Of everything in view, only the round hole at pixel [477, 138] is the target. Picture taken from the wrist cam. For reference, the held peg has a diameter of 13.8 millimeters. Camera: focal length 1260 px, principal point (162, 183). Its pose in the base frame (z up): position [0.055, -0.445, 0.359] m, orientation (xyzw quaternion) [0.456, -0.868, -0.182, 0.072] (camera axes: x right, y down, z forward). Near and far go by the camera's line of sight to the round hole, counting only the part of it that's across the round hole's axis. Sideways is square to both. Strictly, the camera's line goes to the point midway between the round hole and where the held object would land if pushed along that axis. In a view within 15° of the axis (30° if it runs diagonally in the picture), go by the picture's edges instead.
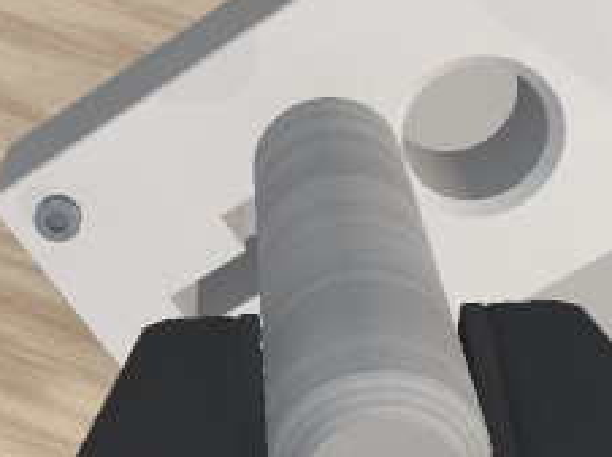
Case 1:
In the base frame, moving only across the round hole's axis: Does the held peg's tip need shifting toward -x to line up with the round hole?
Yes
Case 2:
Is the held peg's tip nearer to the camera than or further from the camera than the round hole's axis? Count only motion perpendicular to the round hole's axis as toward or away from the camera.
Nearer
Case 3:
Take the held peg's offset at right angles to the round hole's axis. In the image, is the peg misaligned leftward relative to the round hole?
Yes
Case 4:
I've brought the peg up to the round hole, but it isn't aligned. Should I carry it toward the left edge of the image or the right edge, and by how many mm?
The right edge, 14 mm
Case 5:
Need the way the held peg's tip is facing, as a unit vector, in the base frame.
[0.05, -0.04, -1.00]
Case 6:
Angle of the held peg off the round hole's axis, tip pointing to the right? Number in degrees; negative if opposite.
+1
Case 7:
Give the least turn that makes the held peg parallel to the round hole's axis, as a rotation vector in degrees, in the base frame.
[2, 3, 0]
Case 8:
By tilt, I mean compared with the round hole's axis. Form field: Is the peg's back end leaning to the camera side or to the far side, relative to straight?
The back end leans 3° to the far side.
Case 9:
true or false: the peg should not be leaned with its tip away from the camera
false
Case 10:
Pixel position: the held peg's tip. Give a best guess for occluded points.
(325, 157)
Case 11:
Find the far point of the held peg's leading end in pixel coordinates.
(343, 199)
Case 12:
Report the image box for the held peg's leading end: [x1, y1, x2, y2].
[274, 109, 377, 202]
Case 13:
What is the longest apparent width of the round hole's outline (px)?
150 px
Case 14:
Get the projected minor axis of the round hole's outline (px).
134 px
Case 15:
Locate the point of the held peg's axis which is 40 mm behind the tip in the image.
(370, 413)
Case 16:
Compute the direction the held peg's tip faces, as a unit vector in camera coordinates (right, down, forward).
[0.04, -0.44, 0.90]
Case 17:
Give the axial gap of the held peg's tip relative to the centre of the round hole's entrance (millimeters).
8 mm
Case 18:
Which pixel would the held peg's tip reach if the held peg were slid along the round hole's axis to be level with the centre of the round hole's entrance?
(319, 129)
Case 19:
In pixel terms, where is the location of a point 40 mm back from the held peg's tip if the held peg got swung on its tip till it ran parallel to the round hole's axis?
(373, 380)
